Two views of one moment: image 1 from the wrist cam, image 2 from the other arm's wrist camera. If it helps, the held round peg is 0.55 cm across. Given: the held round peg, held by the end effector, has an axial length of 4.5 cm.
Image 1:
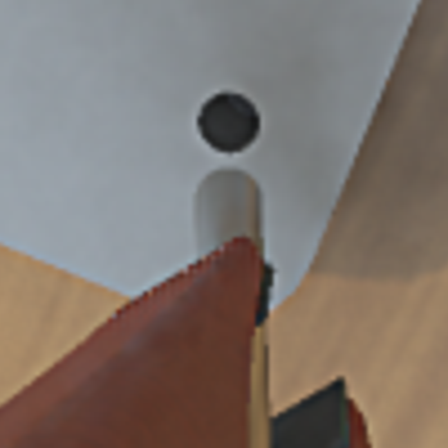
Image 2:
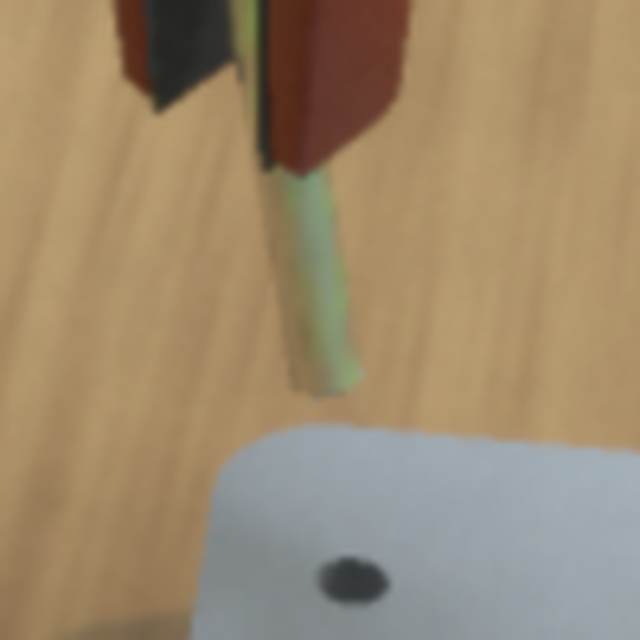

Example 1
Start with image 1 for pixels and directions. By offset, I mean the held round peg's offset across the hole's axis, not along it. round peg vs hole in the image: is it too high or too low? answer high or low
low
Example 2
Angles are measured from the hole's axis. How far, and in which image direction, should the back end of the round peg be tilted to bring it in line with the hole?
9° to the left
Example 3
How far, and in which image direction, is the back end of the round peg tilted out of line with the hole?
9° to the right
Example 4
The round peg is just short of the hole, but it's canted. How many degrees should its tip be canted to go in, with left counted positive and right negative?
-9°
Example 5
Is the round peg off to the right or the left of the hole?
It's off to the right.
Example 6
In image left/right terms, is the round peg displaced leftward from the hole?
No
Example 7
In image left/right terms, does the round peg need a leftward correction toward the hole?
Yes
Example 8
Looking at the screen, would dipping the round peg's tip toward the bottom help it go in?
Yes
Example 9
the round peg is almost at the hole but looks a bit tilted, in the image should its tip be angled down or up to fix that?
its tip should be angled down.
